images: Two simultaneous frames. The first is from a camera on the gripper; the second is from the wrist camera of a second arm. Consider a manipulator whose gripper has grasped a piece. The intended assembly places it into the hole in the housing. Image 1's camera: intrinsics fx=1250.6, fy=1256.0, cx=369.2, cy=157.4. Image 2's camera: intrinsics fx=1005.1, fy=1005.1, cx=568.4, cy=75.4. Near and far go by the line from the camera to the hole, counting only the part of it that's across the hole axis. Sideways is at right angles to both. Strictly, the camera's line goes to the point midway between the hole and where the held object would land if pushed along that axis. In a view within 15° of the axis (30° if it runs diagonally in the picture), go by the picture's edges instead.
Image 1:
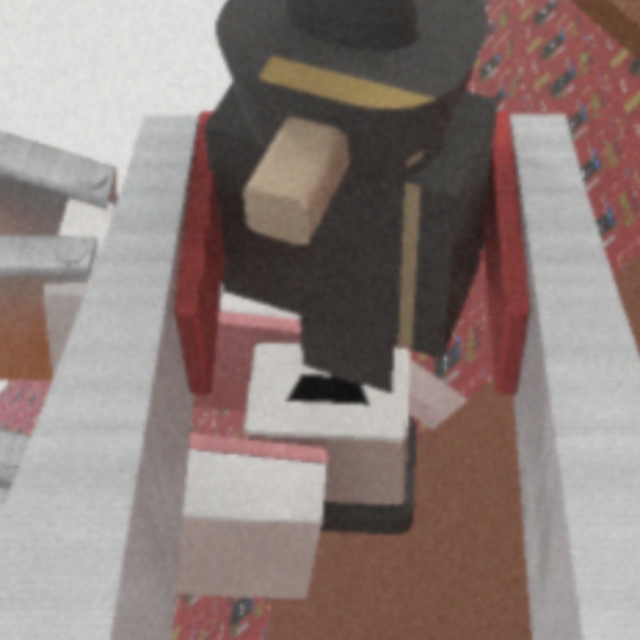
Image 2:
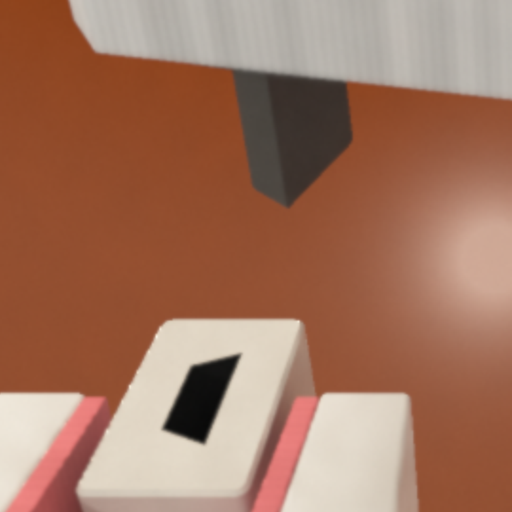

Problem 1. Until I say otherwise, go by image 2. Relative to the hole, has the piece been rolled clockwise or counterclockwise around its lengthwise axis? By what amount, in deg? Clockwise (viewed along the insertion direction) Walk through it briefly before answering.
Across its tip, its midline runs from (279, 167) to (321, 174)
Matched to the hole, that would run from (276, 170) to (323, 170)
So it's rolled about 17° clockwise
=> 17° clockwise

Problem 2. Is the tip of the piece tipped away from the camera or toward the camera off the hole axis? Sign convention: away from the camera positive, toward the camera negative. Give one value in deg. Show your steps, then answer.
If it were straight, the piece would be seen about 58° from end-on
It's seen about 58° from end-on
Its tail end leans 58 - 58 = 0°
=> 0

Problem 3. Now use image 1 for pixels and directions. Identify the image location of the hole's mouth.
(328, 389)

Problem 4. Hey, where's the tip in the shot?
(353, 366)

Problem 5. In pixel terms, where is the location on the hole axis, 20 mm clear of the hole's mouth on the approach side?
(325, 301)

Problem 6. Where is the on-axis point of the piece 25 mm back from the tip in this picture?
(353, 230)

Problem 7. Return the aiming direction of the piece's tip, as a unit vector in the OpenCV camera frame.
[-0.01, 0.69, 0.73]

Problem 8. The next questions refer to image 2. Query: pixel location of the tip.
(300, 170)

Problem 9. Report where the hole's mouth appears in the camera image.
(200, 396)

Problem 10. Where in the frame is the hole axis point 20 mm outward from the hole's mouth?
(160, 225)

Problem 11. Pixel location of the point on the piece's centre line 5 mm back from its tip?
(293, 121)

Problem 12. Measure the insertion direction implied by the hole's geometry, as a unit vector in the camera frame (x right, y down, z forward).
[0.00, 0.88, 0.47]

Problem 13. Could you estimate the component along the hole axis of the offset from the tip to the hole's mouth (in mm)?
22.7

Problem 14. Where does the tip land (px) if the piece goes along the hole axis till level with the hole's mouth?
(328, 363)

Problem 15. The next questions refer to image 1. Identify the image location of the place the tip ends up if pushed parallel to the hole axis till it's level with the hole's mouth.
(355, 463)
